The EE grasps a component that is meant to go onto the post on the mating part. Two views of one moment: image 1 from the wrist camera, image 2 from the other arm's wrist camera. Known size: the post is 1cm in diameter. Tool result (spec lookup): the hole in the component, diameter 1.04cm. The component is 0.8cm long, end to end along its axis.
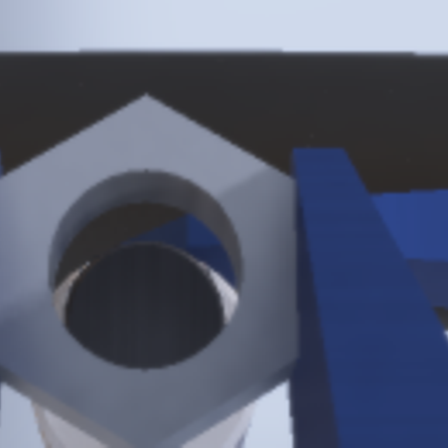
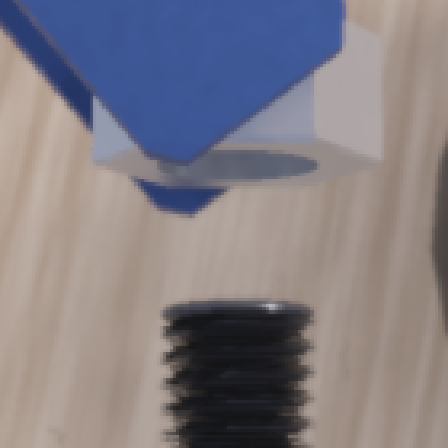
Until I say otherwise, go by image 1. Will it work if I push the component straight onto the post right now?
Yes. It's lined up and straight, so push it straight on.

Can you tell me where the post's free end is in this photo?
(144, 321)

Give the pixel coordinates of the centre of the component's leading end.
(145, 295)

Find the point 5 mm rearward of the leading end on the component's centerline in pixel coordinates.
(145, 279)

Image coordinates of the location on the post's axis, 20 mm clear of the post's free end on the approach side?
(145, 260)

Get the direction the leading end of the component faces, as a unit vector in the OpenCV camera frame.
[-0.03, 0.44, 0.90]

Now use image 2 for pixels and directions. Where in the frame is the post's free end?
(237, 308)

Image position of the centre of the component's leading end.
(237, 166)

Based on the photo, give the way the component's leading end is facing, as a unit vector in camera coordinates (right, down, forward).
[0.01, 0.97, -0.23]

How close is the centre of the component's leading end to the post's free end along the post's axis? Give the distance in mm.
9.1 mm

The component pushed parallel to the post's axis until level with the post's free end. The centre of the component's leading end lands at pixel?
(237, 308)

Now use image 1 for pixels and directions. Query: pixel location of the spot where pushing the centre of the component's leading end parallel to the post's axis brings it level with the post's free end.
(144, 321)
